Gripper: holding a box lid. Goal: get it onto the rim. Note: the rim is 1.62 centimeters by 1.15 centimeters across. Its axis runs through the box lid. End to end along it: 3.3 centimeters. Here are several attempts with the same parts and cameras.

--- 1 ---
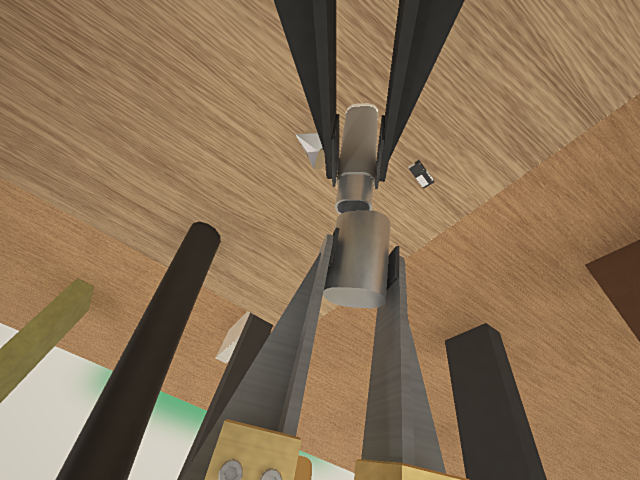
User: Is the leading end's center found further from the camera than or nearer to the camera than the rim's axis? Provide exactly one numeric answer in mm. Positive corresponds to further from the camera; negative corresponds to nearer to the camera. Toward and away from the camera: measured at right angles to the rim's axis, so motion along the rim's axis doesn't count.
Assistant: -0.7

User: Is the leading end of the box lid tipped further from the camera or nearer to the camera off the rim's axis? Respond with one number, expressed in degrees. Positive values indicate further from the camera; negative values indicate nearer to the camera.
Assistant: 0

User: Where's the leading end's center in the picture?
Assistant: x=363, y=223

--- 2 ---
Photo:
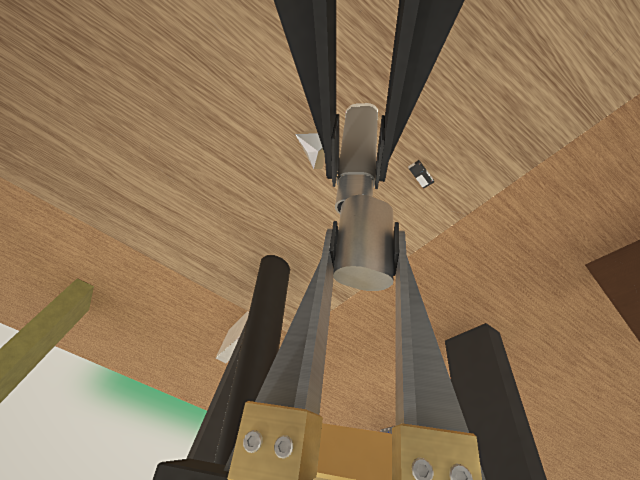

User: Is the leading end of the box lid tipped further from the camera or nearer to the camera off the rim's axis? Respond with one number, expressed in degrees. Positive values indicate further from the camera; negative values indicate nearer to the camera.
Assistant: 0

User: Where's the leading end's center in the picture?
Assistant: x=366, y=210

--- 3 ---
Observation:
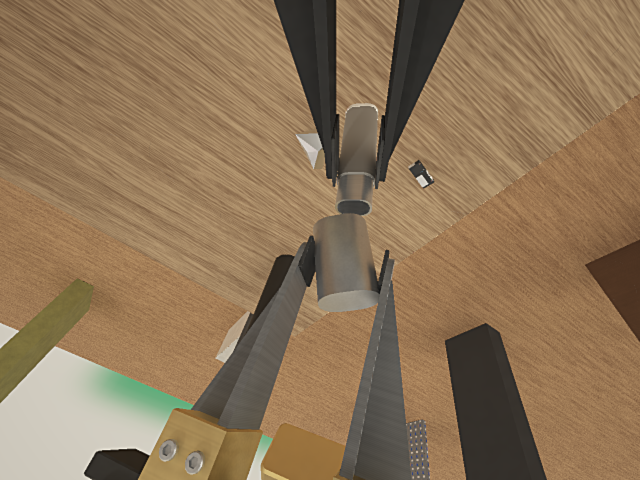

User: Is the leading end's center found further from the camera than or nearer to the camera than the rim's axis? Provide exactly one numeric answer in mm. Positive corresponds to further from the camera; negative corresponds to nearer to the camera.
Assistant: 0.7

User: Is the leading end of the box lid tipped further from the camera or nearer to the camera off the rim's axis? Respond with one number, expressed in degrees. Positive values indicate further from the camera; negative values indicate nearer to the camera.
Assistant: 2

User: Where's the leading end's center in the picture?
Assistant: x=339, y=227

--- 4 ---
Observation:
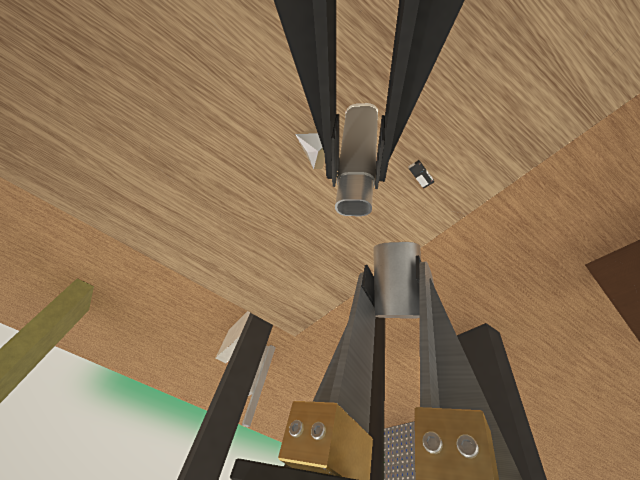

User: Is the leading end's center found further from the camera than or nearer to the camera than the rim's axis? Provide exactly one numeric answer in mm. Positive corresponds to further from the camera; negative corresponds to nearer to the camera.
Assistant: 27.2

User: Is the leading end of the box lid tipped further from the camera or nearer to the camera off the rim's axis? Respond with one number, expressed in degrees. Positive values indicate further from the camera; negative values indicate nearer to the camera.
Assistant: -14

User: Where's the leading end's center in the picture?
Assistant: x=396, y=247

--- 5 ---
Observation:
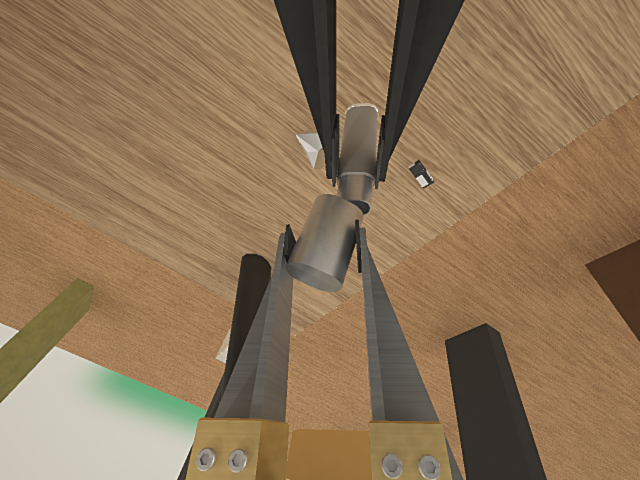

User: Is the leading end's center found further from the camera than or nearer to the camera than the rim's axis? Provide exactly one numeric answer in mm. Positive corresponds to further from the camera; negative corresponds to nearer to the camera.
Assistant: -0.6

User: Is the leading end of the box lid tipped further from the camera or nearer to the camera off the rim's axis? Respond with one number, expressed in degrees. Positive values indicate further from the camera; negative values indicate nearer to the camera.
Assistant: -1

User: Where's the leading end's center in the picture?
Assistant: x=338, y=210

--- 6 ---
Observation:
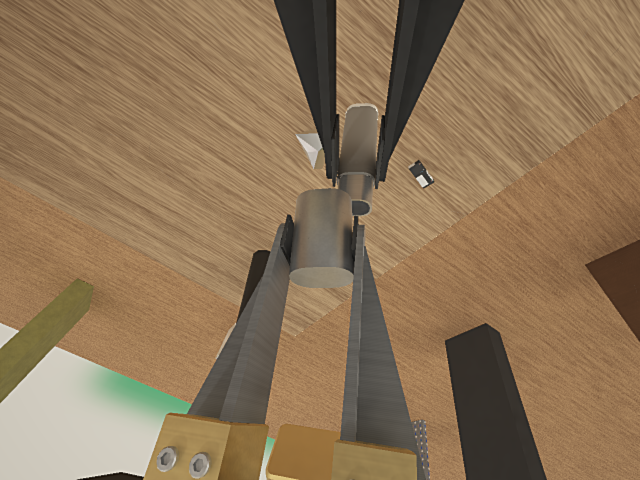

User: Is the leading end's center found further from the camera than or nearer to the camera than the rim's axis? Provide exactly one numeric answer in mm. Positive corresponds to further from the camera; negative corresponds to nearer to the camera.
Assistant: -7.8

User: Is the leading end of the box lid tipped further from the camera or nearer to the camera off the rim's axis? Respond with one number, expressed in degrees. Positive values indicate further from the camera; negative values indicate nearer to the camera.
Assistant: -1

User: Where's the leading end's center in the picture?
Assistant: x=324, y=202

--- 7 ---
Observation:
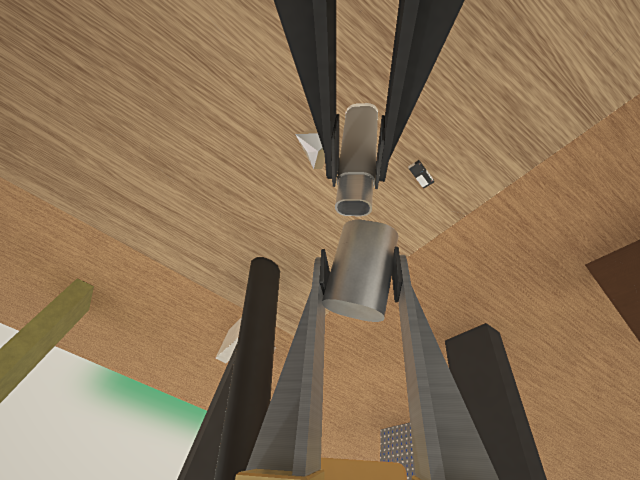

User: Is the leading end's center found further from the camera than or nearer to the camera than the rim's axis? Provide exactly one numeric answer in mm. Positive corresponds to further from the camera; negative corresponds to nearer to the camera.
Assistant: -0.7

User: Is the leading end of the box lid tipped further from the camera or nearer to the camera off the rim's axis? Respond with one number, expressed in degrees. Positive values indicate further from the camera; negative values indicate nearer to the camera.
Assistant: -3

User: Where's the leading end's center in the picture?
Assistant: x=370, y=232

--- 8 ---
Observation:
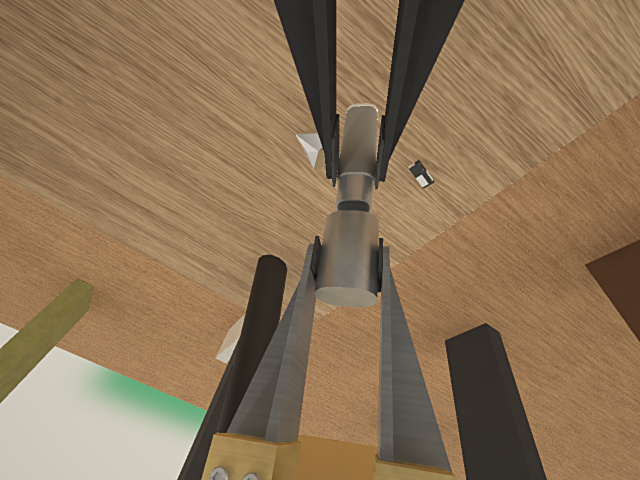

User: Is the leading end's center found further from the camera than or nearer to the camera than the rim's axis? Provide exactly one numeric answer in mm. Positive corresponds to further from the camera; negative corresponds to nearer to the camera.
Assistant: 0.0

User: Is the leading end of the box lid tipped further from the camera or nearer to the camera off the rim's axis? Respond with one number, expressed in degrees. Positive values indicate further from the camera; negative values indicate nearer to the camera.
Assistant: 0

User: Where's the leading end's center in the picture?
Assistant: x=352, y=223
